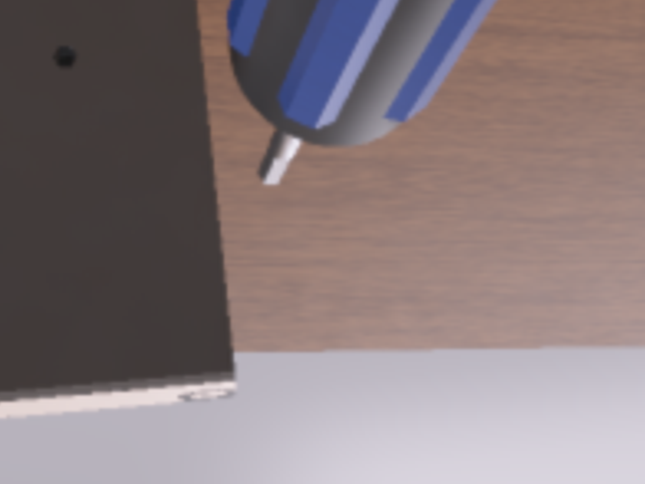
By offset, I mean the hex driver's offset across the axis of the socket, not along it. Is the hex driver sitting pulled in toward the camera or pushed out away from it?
Pulled in toward the camera, 26.6 mm.
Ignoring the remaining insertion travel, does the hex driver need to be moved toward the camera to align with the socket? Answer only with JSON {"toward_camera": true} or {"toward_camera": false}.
{"toward_camera": false}
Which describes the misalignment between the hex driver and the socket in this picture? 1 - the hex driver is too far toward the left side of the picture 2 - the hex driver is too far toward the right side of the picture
2
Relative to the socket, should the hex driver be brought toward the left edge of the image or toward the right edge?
It should be brought toward the left edge.
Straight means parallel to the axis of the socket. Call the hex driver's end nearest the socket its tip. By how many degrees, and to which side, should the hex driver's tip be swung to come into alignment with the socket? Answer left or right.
6 degrees, right
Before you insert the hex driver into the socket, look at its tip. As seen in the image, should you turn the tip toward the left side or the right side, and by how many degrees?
The right side, 6 degrees
